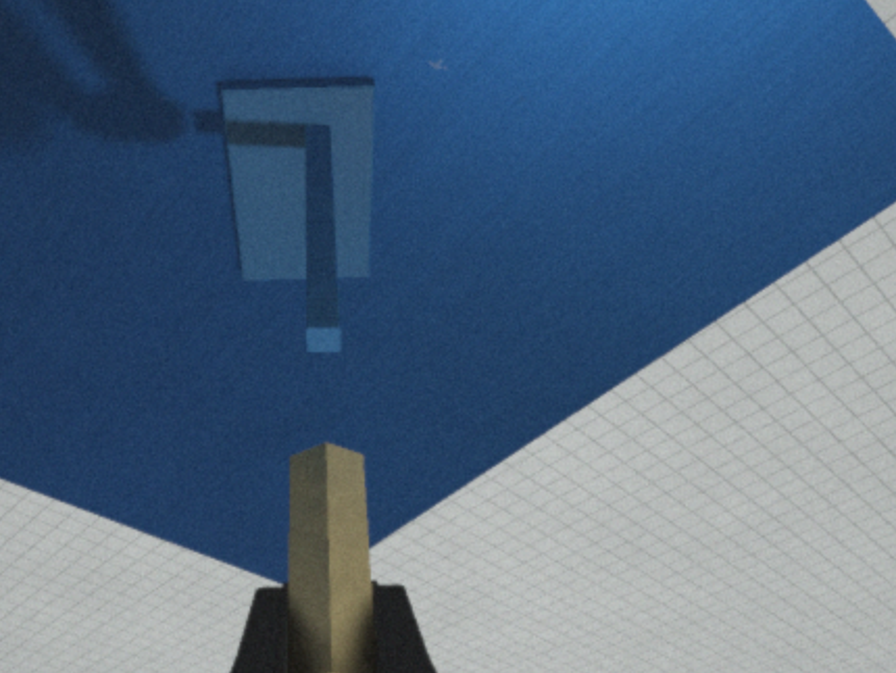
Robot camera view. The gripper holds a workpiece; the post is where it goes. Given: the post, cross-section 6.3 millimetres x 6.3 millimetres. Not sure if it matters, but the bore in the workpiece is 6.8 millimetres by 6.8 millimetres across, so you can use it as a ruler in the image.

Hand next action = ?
It's lined up and straight, so push it straight on.
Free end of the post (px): [323, 340]
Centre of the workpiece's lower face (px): [326, 466]
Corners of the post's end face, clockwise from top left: [306, 328], [340, 327], [340, 351], [307, 352]
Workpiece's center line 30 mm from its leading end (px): [331, 640]
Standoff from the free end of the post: 29.8 mm
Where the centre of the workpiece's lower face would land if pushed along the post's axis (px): [323, 340]
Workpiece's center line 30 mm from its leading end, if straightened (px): [331, 640]
